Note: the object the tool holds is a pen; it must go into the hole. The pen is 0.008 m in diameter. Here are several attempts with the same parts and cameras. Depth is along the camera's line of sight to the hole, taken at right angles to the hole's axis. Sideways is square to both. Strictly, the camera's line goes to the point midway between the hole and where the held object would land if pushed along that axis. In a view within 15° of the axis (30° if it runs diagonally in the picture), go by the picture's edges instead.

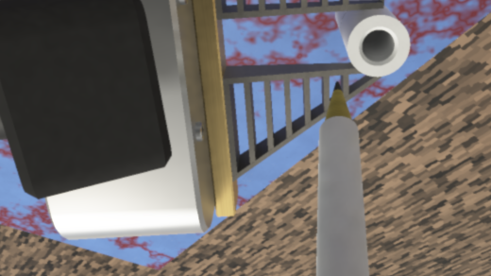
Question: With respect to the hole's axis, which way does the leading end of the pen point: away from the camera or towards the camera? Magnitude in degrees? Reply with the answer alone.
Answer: 13 deg towards
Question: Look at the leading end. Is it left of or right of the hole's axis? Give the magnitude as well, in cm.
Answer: 1.24 cm left
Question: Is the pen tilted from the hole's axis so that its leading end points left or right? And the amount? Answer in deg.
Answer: 8 deg right
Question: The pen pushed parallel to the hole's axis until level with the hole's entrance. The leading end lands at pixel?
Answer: [332, 62]
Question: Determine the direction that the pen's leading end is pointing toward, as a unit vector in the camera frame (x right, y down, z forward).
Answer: [0.06, -0.63, 0.78]

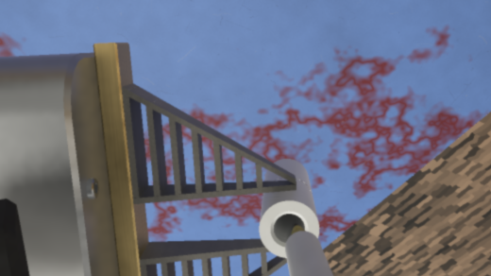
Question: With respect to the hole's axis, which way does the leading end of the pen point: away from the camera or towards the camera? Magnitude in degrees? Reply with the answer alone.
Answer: 3 deg away
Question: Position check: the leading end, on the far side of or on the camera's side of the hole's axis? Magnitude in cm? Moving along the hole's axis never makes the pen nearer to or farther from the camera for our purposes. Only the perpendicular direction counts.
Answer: 0.27 cm to the camera's side
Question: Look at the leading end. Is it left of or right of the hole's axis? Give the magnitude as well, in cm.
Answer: 0.18 cm right
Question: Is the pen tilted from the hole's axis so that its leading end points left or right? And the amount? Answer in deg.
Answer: 3 deg left
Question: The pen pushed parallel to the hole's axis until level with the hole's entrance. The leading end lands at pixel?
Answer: [295, 219]
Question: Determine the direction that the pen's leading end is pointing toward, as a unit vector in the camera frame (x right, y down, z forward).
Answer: [-0.06, -0.13, 0.99]

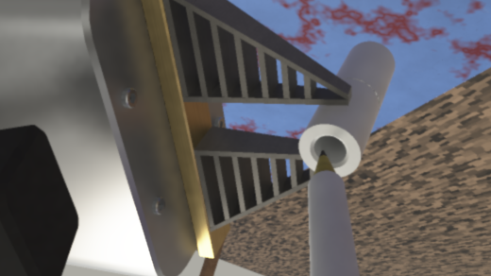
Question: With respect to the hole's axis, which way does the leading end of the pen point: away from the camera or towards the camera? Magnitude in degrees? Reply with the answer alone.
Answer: 16 deg away
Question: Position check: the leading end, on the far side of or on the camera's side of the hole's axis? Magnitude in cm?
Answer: 0.03 cm to the camera's side
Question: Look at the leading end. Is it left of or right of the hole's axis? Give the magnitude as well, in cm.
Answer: 0.15 cm left
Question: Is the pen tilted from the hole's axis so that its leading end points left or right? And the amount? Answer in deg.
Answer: 13 deg left
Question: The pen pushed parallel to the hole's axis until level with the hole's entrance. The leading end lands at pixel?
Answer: [324, 148]
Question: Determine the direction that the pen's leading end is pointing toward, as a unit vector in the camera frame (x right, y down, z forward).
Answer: [0.02, -0.40, 0.92]
